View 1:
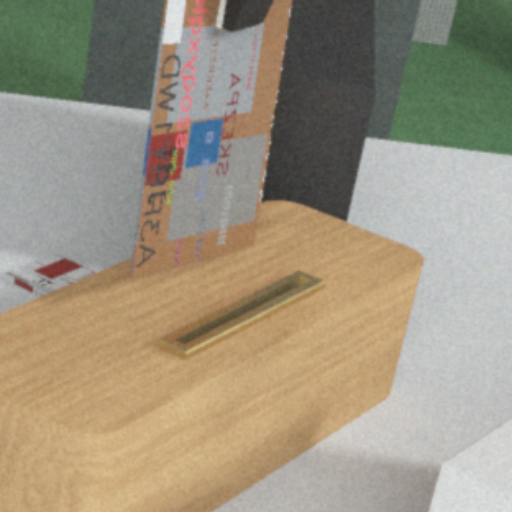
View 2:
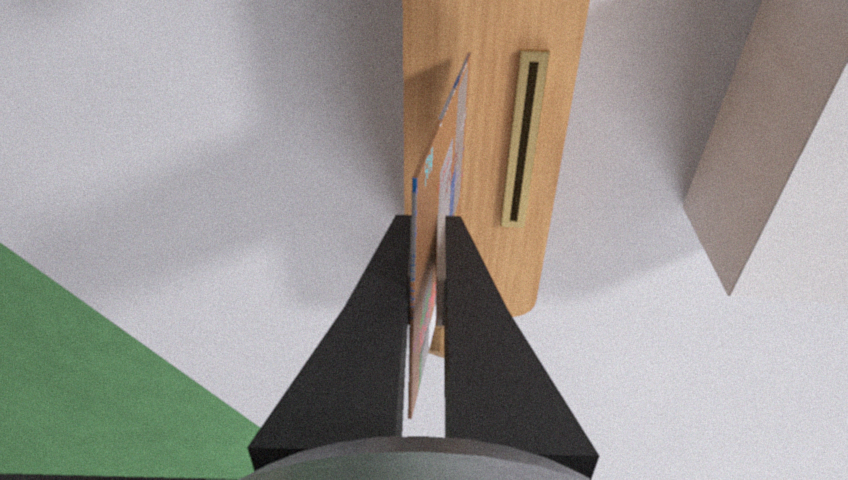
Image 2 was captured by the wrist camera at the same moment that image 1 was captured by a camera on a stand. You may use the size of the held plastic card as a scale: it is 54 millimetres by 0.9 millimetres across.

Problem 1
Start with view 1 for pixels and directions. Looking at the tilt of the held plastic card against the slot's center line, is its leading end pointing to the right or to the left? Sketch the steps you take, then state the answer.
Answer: Leading end at (194, 261)
50 mm back along its center line: (223, 57)
If it were straight, that would be at (229, 65)
The difference has a component of 7.7 px to the left
At about 4.3 px/mm, that's 7.7 / 4.3 = 1.8 mm
Its back end leans asin(1.8 / 50) = 2° that way, so its leading end points to the right
Answer: Right

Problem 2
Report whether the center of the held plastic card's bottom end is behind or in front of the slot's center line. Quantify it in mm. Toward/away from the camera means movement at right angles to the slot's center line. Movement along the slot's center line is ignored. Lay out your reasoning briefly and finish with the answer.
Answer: View 1: leading end at (194, 261), slot at (246, 308)
View 2: leading end at (463, 142), slot at (522, 149)
Let g be the gap along the axis, d the offset away from view 1's camera, and s the offset to the right in view 1
s ≈ -14.3 mm
In view 1 it looks 9.0 mm out along the axis: 0.91 g + 0.42 d + 0.01 s = 9.0
In view 2 it looks -4.9 mm out along the axis: 0.49 g - 0.84 d - 0.24 s = -4.9
Solving: g = 4.3 mm, d = 12.4 mm
Answer: 12.4 mm behind

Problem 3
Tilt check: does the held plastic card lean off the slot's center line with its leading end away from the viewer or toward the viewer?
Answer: Toward
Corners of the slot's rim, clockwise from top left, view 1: (173, 339), (302, 275), (311, 279), (183, 344)
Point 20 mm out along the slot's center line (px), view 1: (261, 232)
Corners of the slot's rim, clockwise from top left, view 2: (529, 61), (539, 61), (517, 221), (509, 221)
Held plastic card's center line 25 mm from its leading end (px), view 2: (453, 176)
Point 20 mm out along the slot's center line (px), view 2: (527, 182)
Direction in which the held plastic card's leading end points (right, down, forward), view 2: [0.17, -0.50, 0.85]
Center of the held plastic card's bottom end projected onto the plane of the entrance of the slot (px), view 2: (463, 136)
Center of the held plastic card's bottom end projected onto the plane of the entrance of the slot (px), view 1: (191, 277)
